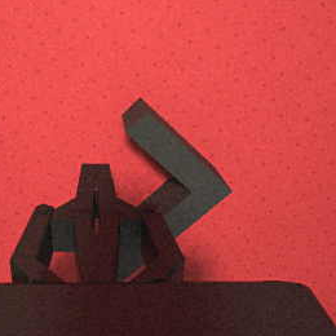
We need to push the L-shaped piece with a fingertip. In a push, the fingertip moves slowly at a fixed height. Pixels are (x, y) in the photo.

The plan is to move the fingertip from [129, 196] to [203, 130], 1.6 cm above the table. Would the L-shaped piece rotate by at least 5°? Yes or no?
Yes
